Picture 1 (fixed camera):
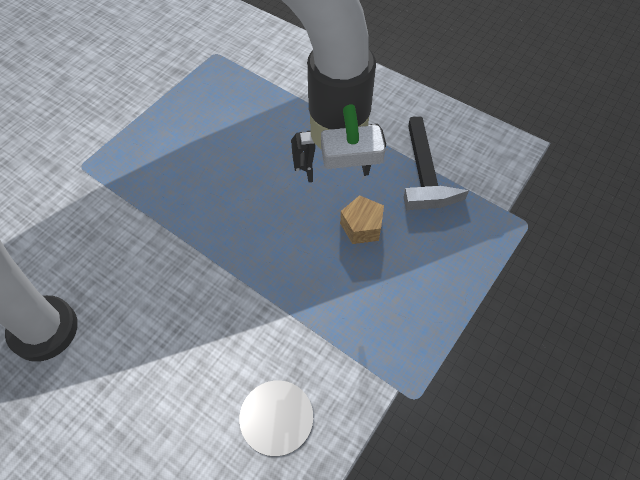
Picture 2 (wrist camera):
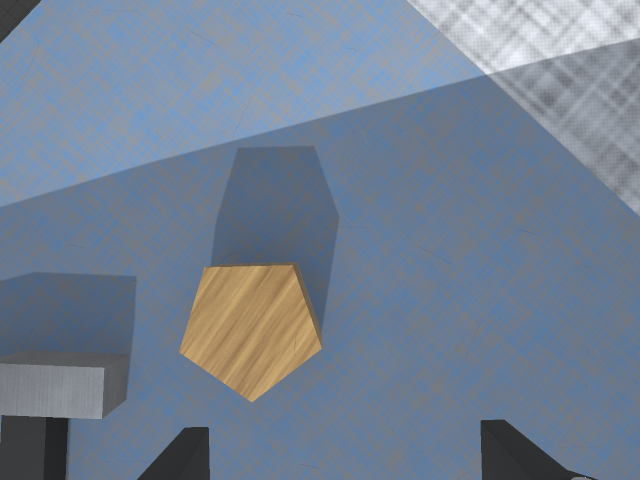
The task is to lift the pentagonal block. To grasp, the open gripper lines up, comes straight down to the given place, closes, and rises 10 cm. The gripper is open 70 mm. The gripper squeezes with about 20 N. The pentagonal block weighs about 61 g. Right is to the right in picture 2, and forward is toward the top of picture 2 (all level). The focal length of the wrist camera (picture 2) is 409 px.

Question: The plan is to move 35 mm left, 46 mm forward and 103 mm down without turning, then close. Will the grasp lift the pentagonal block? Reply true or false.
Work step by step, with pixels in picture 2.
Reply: Open fingertips: (196, 268) and (333, 265)
Their height above the table: 16 mm
Way in: clear.
The fingers overlap it by 20 mm from their tips.
Width at the pads: 47 mm
Once gripped, the pads press on it about 20° from head-on.
Weight: about 61 g
Center of mass: (256, 319), 24 mm horizontally from the middle of where it's gripped
The pads can hold that.
Answer: true
